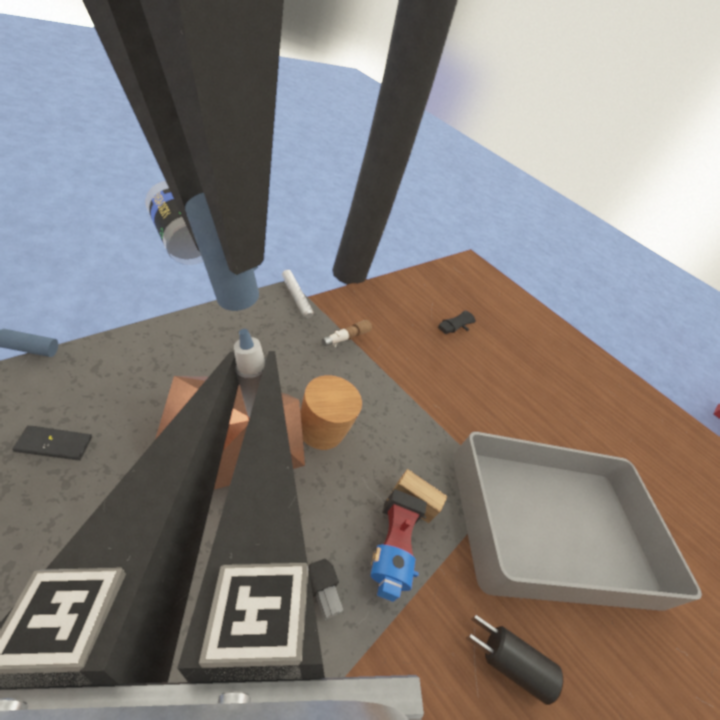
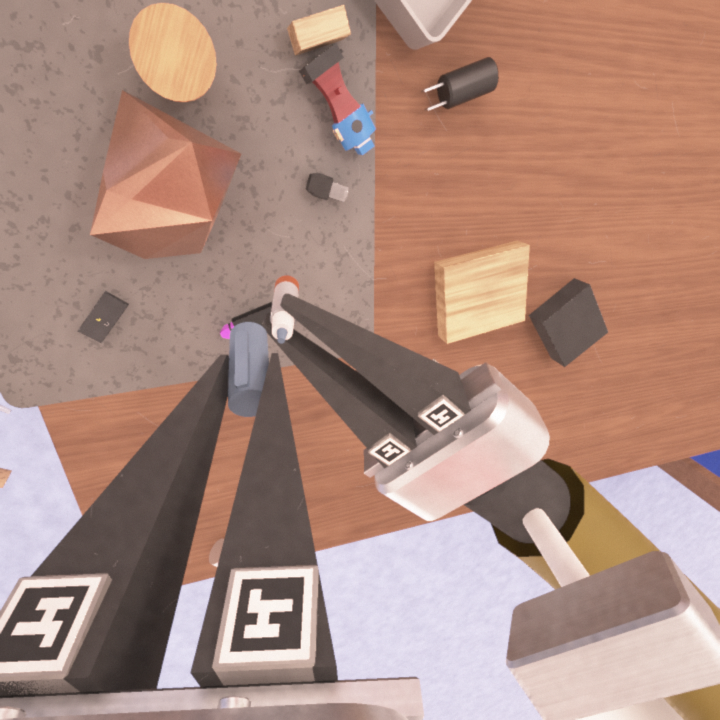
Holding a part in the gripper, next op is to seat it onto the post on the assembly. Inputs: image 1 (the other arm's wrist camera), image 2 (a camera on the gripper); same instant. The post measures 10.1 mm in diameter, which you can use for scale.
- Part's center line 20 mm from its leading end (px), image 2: (249,370)
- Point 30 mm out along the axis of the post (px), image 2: (275,388)
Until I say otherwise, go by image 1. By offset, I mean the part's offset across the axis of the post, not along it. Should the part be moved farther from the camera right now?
No
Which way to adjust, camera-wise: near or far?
Near.
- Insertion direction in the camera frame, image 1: [0.00, 0.73, 0.68]
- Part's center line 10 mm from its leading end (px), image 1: (232,274)
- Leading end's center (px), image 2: (248,335)
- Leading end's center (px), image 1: (238,296)
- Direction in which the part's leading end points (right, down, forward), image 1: [-0.01, 0.61, 0.79]
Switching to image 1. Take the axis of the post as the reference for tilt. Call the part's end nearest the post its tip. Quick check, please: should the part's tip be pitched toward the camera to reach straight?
Yes
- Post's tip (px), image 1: (243,331)
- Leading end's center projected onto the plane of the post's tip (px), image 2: (250,328)
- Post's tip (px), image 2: (281,340)
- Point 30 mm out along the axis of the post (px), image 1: (225,252)
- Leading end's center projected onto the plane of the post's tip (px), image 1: (240,307)
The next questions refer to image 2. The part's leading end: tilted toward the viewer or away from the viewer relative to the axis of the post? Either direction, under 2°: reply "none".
Toward
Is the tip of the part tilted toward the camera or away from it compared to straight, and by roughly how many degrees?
Toward the camera, 4°
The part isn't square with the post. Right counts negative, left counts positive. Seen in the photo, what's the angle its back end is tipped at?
-8°
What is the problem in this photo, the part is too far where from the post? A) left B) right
A
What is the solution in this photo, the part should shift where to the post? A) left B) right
B
